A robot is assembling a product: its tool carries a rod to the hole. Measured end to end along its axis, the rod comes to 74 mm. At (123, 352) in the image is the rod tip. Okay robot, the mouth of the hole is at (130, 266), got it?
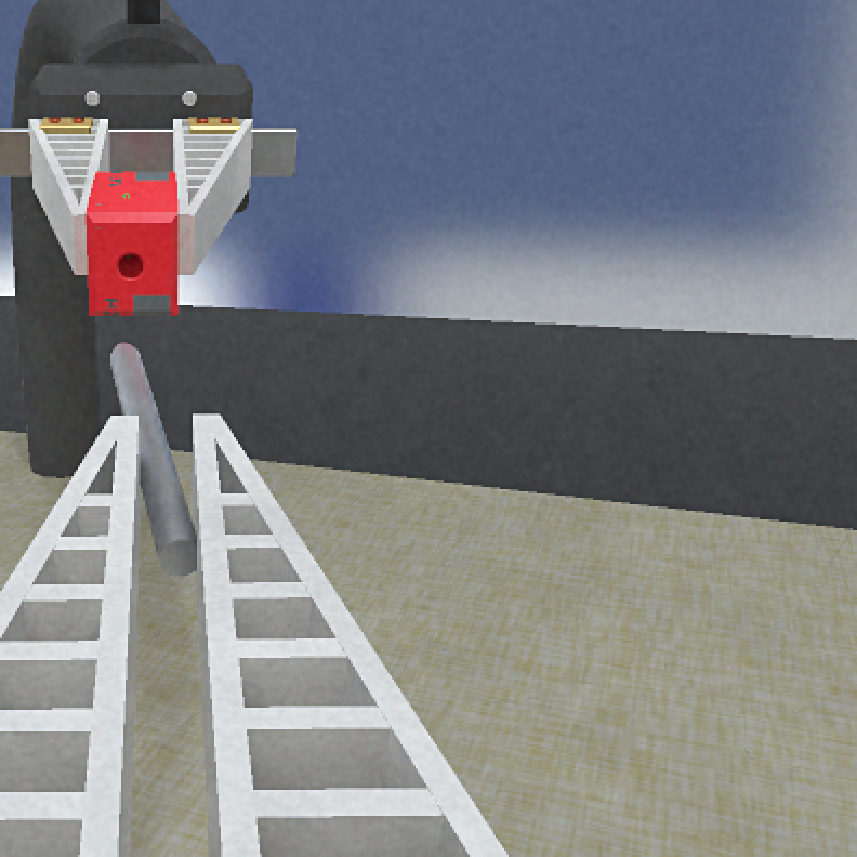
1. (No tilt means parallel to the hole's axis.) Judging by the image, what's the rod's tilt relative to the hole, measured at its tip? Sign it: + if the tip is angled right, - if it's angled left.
-8°

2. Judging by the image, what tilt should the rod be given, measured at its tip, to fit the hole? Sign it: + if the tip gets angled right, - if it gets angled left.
8°

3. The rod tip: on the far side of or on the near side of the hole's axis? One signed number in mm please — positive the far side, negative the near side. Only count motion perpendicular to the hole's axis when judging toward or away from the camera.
-2

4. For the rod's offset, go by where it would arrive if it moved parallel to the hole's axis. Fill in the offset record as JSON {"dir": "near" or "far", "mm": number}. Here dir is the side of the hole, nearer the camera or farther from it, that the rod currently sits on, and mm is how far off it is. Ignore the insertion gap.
{"dir": "near", "mm": 2}
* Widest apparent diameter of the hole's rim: 25 px
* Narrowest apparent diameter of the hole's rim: 24 px
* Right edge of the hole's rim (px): (142, 267)
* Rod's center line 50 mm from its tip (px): (157, 473)
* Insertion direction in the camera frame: [-0.01, -0.49, 0.87]
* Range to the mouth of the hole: 26.2 cm
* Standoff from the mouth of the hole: 60 mm
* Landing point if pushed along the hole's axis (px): (130, 260)
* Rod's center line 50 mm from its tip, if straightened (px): (113, 474)
